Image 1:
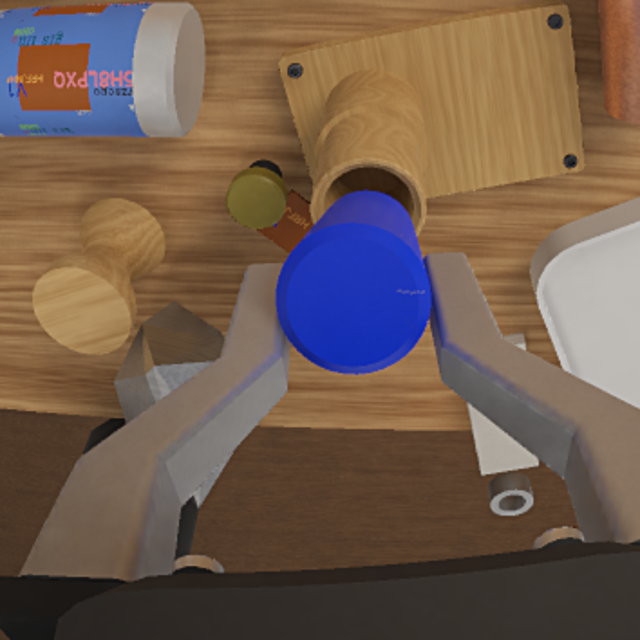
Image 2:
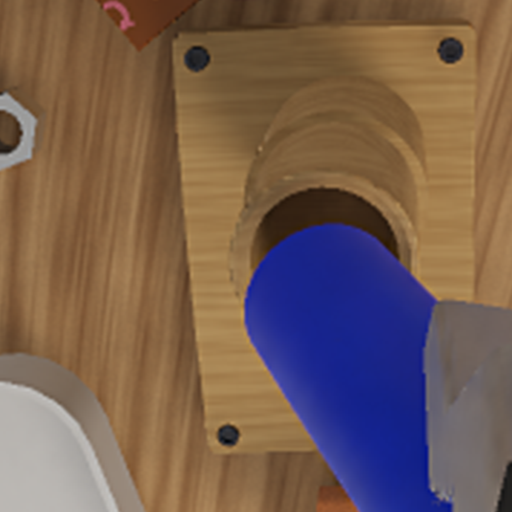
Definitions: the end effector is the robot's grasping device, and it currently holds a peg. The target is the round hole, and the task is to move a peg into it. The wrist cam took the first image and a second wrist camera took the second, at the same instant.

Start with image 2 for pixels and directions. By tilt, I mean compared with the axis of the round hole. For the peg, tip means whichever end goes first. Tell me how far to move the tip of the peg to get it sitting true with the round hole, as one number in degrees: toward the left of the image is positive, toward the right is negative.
-23.0°

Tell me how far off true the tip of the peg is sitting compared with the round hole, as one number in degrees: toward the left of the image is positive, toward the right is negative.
23.0°
